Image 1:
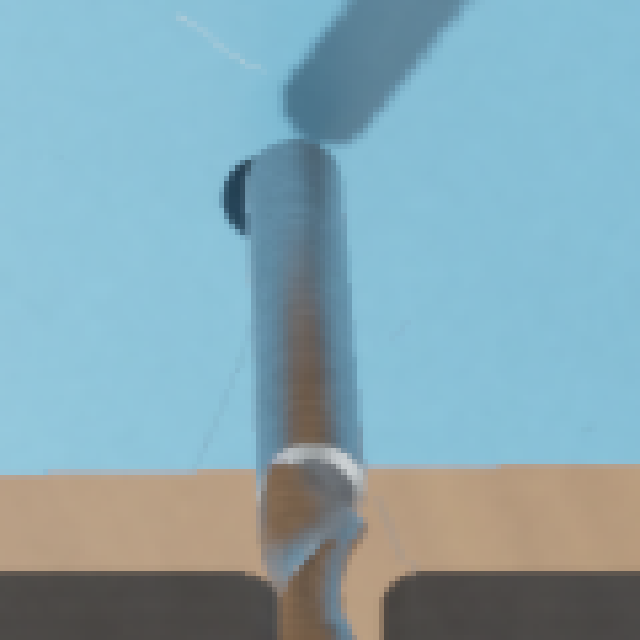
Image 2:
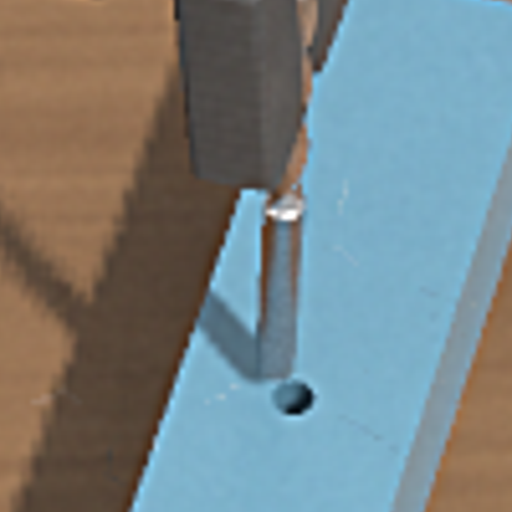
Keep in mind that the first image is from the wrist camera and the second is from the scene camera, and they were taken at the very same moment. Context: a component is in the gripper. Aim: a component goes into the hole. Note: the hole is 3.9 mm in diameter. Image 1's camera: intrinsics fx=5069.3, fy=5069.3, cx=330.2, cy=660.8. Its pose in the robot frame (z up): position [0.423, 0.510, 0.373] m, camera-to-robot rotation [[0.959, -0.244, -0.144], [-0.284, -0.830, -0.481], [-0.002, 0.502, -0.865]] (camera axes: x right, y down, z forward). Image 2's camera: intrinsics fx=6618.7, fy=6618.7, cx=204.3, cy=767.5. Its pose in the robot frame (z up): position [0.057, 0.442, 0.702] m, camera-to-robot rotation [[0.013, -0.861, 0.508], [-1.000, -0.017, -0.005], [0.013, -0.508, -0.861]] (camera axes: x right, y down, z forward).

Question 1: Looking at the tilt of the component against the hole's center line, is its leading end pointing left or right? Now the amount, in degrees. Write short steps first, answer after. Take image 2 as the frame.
Leading end at (274, 367)
20 mm back along its center line: (282, 236)
If it were straight, that would be at (279, 242)
The difference has a component of 2.5 px right
At about 11.2 px/mm, that's 2.5 / 11.2 = 0.2 mm
Its back end leans asin(0.2 / 20) = 1° that way, so its leading end points left
=> left, 1°
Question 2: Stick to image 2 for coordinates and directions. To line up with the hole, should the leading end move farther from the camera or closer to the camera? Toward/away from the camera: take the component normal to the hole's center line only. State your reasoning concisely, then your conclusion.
Image 2: leading end at (274, 367), hole at (293, 397)
Image 1: leading end at (294, 179), hole at (271, 198)
Let g be the gap along the axis, d the offset away from image 2's camera, and s the offset to the right in image 2
s ≈ -1.8 mm
In image 2 it looks 2.7 mm out along the axis: 0.56 g + 0.83 d = 2.7
In image 1 it looks 0.8 mm across the axis (right is positive): 0.96 d + 0.29 s = 0.8
Solving: g = 2.8 mm, d = 1.4 mm
=> closer
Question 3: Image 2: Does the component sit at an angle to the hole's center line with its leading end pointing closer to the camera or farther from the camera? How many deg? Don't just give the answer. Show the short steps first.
Leading end at (274, 367)
20 mm back along its center line: (282, 236)
If it were straight, that would be at (279, 242)
The difference has a component of 5.6 px farther from the camera
At about 9.19 px/mm, that's 5.6 / 9.19 = 0.6 mm
Its back end leans asin(0.6 / 20) = 2° that way, so its leading end points closer to the camera
=> closer, 2°
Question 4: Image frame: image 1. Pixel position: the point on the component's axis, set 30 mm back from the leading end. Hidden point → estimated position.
(315, 563)
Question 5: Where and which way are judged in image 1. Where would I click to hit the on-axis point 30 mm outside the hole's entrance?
(260, 575)
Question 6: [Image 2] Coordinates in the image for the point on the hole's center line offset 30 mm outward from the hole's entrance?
(301, 208)
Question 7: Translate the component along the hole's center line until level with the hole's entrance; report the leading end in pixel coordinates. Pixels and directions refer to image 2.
(274, 384)
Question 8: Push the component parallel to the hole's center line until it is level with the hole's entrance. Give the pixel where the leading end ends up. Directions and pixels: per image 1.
(294, 149)
